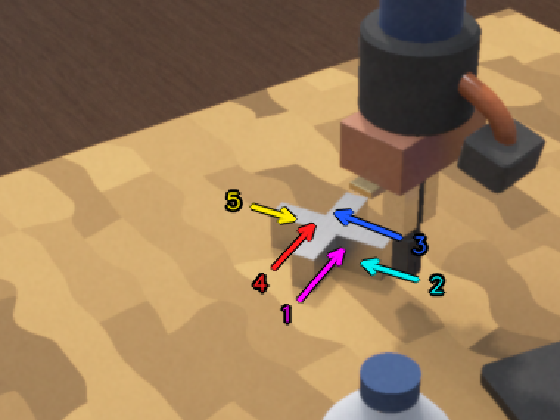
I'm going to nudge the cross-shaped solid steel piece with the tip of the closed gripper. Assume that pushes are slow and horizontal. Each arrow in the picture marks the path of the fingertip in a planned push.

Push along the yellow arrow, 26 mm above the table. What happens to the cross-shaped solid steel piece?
It slides along with almost no turn.
